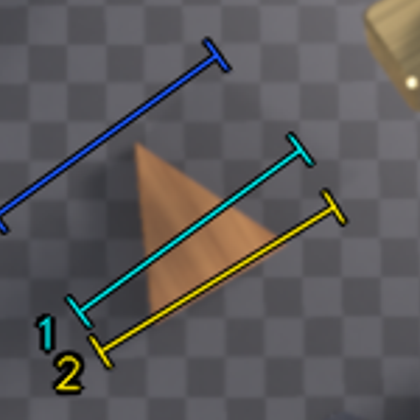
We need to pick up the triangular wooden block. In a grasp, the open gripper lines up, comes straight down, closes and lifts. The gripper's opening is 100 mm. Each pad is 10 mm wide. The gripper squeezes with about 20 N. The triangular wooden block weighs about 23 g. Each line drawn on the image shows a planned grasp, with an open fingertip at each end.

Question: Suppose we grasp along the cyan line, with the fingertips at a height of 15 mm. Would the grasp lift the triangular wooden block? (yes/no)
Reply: yes
